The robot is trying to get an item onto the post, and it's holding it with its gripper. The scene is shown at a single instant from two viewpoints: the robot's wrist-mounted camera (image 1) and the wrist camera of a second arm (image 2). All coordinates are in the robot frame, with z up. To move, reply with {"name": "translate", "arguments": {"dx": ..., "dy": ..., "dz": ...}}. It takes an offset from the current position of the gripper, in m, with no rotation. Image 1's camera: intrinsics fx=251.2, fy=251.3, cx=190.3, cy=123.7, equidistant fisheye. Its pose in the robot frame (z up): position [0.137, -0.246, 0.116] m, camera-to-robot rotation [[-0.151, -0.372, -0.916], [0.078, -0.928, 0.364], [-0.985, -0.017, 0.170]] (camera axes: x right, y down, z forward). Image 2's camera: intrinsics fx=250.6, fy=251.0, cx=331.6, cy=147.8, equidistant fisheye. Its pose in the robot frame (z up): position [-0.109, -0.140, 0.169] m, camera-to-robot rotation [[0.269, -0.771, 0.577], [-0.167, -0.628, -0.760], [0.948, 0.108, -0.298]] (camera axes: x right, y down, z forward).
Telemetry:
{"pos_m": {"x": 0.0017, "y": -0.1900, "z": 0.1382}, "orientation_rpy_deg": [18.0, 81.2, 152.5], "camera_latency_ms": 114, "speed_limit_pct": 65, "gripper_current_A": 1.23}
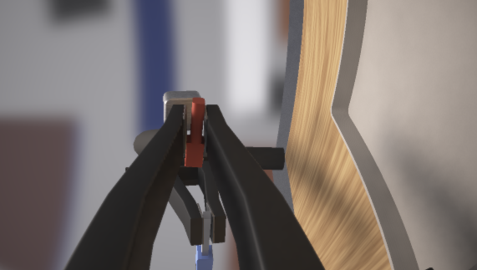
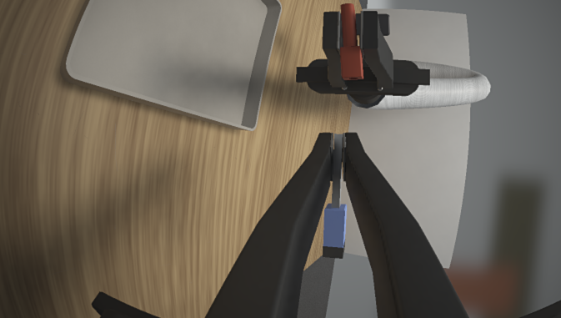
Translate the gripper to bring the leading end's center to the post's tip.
{"name": "translate", "arguments": {"dx": -0.0111, "dy": -0.0307, "dz": -0.0092}}
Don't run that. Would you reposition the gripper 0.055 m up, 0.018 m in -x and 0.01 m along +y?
{"name": "translate", "arguments": {"dx": -0.0180, "dy": 0.0100, "dz": 0.0550}}
